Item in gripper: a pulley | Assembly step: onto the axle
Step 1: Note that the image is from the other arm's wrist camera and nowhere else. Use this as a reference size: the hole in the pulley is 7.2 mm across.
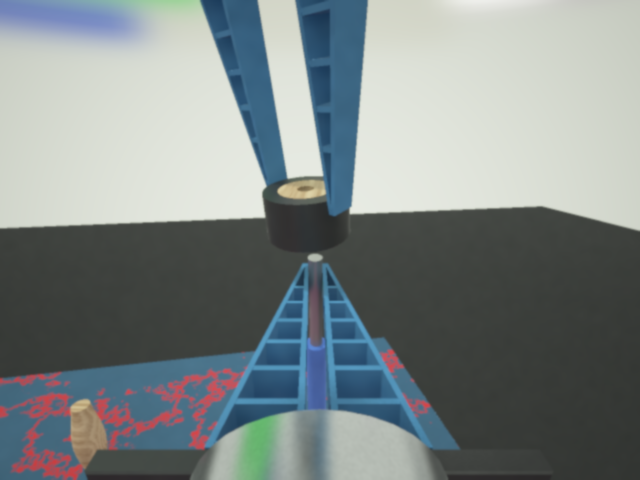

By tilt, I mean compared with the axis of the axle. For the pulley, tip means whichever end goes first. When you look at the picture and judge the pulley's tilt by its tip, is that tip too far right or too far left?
The tip is too far right.

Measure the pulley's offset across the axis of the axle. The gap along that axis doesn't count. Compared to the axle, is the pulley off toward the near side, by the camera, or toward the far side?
Toward the near side, 2 mm.

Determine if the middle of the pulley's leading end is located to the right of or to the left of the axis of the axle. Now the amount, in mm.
Left, 3 mm

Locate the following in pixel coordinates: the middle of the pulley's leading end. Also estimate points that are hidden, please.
(309, 233)

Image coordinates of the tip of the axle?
(315, 257)

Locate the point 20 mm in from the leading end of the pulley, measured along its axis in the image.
(305, 190)

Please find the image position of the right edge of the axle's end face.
(322, 257)

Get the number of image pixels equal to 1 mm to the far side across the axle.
1.1

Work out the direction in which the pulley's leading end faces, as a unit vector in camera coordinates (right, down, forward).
[0.07, 0.87, 0.48]

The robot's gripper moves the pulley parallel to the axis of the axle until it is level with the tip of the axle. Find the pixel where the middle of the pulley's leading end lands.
(309, 260)

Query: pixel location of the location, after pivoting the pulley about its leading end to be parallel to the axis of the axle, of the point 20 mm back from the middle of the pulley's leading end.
(308, 191)
